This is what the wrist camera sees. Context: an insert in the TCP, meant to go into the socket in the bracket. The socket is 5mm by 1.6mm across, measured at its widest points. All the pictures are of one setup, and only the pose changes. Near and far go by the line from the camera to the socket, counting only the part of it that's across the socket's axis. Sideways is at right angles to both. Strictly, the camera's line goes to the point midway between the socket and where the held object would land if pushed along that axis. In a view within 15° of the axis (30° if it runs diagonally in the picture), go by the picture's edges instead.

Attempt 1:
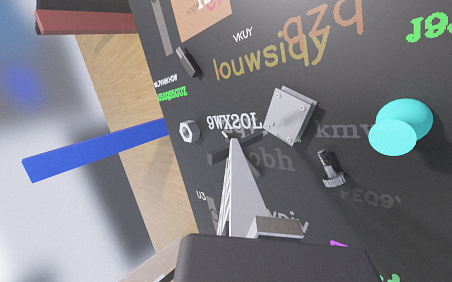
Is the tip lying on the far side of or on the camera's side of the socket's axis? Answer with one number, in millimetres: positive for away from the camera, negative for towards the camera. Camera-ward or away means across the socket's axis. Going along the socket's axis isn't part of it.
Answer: 4.4
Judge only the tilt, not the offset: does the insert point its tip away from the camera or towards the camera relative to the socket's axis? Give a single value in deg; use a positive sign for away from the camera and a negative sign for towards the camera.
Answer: 3
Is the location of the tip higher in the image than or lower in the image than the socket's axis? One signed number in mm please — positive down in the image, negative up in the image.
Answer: 3.3
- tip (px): (267, 131)
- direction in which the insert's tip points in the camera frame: [0.69, -0.30, 0.66]

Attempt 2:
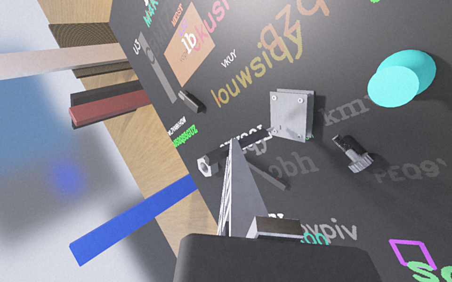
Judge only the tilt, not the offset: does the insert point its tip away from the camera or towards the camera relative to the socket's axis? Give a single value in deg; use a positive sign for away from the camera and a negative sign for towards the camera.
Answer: -7
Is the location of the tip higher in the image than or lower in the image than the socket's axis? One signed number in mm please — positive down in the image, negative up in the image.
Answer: -3.2
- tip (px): (273, 128)
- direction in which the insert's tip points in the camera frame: [0.78, -0.35, 0.52]

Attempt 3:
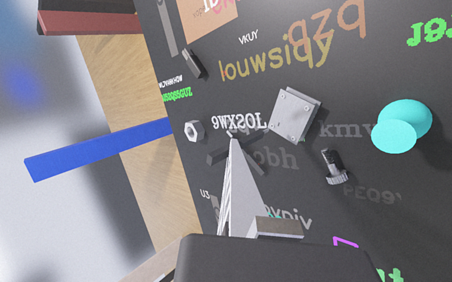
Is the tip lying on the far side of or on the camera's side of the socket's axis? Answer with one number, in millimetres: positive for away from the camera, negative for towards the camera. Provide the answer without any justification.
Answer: 0.0
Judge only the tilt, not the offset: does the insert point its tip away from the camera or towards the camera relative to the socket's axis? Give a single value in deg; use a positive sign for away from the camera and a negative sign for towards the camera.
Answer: 0
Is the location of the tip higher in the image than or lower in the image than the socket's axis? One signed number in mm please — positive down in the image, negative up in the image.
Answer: 0.0
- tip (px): (268, 129)
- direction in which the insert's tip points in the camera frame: [0.70, -0.33, 0.63]

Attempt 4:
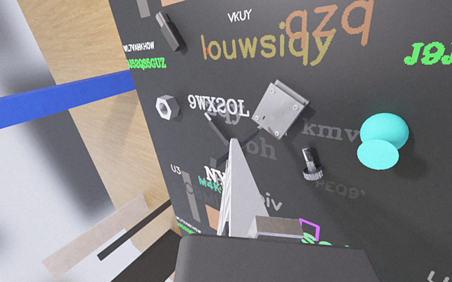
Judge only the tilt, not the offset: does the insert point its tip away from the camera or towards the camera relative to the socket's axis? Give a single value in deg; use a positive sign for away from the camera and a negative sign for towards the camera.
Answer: 2
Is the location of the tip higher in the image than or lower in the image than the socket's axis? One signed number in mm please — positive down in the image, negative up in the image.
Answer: 5.8
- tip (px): (262, 125)
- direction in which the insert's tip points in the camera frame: [0.59, -0.41, 0.69]

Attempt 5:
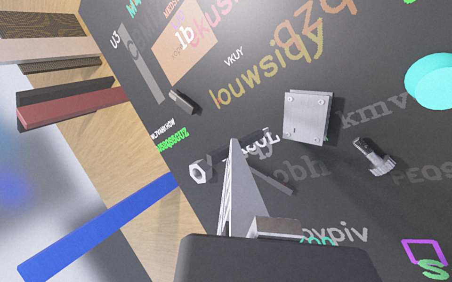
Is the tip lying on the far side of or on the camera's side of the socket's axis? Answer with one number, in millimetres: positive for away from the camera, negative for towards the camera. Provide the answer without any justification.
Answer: 17.3
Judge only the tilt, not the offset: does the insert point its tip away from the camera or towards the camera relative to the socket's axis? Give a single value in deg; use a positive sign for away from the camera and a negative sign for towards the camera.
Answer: -6
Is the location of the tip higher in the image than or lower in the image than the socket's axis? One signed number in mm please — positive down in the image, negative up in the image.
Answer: -17.6
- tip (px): (268, 129)
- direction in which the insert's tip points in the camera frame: [0.70, -0.33, 0.63]

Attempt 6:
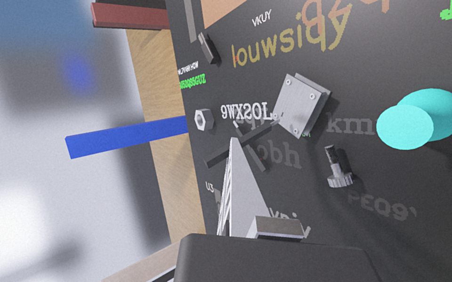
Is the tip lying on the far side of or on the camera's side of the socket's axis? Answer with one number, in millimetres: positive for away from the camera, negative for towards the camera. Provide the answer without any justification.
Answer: -4.2
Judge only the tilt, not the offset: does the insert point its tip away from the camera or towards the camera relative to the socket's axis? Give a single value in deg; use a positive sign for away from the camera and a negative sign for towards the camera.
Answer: -15
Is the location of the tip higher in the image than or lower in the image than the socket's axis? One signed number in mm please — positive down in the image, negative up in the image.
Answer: 4.4
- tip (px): (279, 119)
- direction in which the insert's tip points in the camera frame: [0.83, -0.48, 0.28]

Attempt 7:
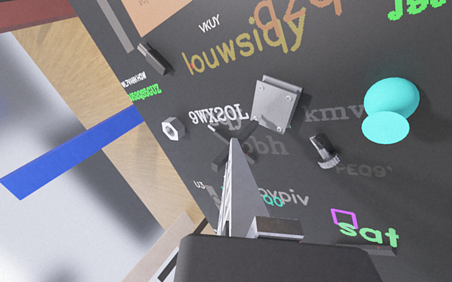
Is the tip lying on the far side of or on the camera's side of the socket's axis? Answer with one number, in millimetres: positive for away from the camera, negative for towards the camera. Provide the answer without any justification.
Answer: 0.1
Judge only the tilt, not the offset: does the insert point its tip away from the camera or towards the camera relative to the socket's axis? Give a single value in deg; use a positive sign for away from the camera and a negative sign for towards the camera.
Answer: 0
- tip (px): (261, 116)
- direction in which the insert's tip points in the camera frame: [0.56, -0.57, 0.60]

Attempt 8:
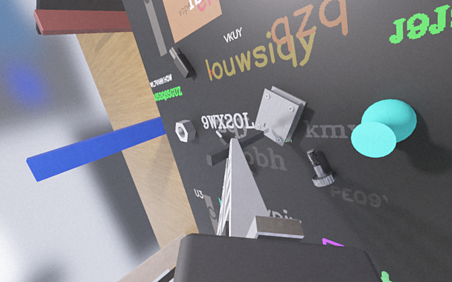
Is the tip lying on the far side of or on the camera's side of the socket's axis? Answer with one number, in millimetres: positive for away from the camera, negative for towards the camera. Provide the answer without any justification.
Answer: -4.7
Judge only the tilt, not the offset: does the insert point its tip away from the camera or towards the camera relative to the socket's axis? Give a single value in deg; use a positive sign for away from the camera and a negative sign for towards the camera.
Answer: 1
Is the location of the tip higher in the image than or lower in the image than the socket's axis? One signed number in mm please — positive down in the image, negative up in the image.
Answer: 6.2
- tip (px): (268, 129)
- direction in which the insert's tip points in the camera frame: [0.70, -0.33, 0.63]
